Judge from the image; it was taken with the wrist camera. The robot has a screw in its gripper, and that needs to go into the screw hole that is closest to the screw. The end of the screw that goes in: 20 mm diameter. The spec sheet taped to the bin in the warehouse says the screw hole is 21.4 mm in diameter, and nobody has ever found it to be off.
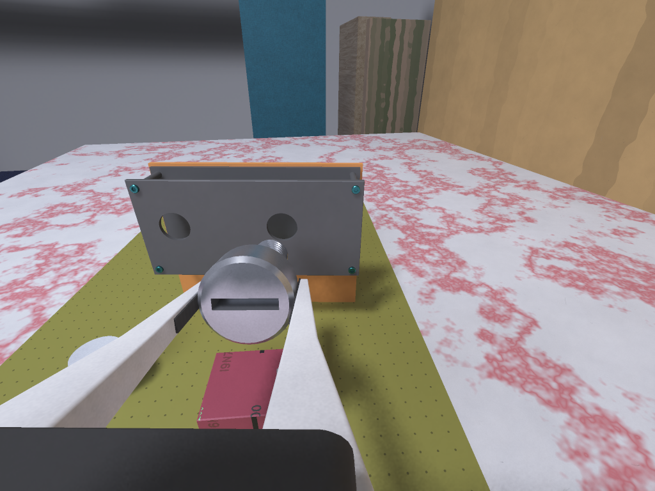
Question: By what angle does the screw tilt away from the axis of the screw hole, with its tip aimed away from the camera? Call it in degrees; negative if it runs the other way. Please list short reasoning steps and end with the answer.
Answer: If it were straight, the screw would be seen about 32° from end-on
It's seen about 20° from end-on
Its rear end leans 32 - 20 = 12° closer to the camera, so its tip points farther from the camera
Answer: 12
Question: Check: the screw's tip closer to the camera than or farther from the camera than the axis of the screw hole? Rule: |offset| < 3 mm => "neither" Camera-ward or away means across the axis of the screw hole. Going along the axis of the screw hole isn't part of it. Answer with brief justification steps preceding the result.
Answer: Tip at [271, 255], screw hole at [282, 227]
Gap along the axis ≈ 39.2 mm
Pushed straight in, it lands at [280, 226]
Its miss has a component of 0.9 px closer to the camera
Scale that way ≈ 1.29 px/mm
Offset = 0.9 / 1.29 = 0.7 mm
Answer: neither
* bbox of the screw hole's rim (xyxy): [266, 213, 297, 240]
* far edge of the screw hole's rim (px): [278, 240]
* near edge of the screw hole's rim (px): [286, 214]
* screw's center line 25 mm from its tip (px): [263, 269]
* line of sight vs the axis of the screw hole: 27 deg
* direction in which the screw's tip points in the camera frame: [-0.01, -0.27, 0.96]
